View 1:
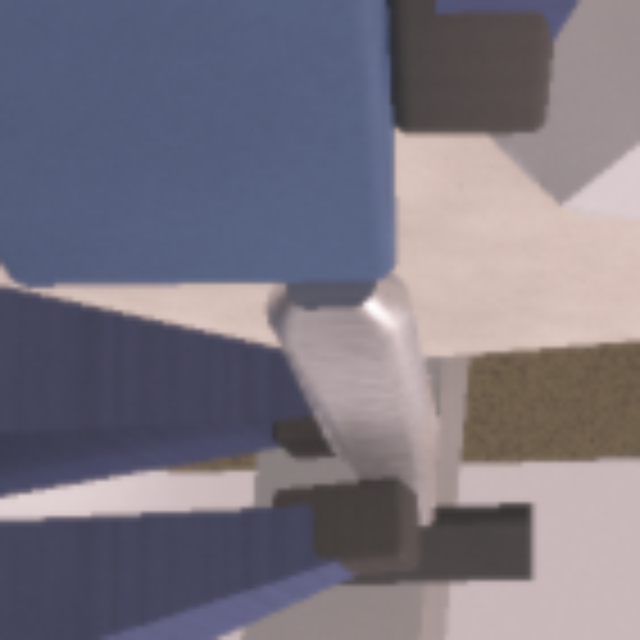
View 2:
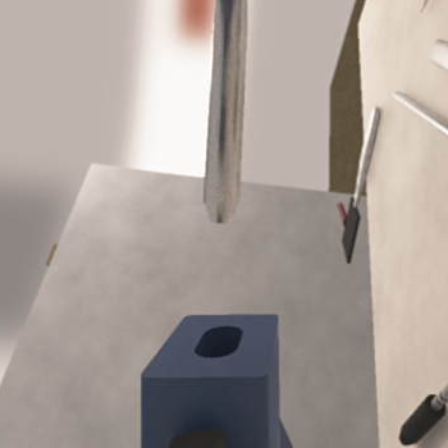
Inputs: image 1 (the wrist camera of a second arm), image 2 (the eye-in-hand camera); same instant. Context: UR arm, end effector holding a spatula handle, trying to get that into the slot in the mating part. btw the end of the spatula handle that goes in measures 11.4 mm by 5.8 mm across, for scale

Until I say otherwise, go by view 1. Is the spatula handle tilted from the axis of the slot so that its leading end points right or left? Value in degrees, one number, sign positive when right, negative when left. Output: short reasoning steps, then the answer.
Leading end at (330, 286)
50 mm back along its center line: (394, 461)
If it were straight, that would be at (363, 483)
The difference has a component of 35.3 px right
At about 9.23 px/mm, that's 35.3 / 9.23 = 3.8 mm
Its tail end leans asin(3.8 / 50) = 4° that way, so its leading end points left
So: -4
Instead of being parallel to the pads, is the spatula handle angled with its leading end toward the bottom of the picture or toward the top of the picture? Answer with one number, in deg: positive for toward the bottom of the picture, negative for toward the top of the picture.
3
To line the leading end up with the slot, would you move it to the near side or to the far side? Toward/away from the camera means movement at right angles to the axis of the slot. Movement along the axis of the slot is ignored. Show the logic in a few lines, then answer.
View 1: leading end at (330, 286), slot at (202, 142)
View 2: leading end at (221, 221), slot at (220, 340)
Let g be the gap along the axis, d the offset away from view 1's camera, and s the offset to the right in view 1
s ≈ 6.4 mm
In view 1 it looks 12.0 mm out along the axis: 0.5 g - 0.86 d + 0.05 s = 12.0
In view 2 it looks 20.3 mm out along the axis: 0.92 g - 0.15 d + 0.35 s = 20.3
Solving: g = 19.2 mm, d = -2.4 mm
So: Far side
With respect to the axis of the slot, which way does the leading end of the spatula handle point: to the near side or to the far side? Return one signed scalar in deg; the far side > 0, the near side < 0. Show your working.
Leading end at (330, 286)
50 mm back along its center line: (394, 461)
If it were straight, that would be at (363, 483)
The difference has a component of 14.5 px to the far side
At about 8.98 px/mm, that's 14.5 / 8.98 = 1.6 mm
Its tail end leans asin(1.6 / 50) = 2° that way, so its leading end points to the near side
So: -2
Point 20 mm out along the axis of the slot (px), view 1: (242, 280)
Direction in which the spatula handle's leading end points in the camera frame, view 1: [-0.07, -0.10, -0.99]
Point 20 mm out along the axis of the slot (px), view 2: (218, 222)
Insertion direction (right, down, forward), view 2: [0.02, 1.00, -0.04]
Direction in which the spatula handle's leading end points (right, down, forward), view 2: [-0.03, 0.99, -0.11]
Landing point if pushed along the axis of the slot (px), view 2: (222, 325)
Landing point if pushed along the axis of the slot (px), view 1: (309, 155)
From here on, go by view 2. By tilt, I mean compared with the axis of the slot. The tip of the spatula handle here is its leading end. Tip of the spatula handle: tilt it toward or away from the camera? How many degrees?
Away, 3°
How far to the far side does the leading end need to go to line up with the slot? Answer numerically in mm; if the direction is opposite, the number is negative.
-6.8
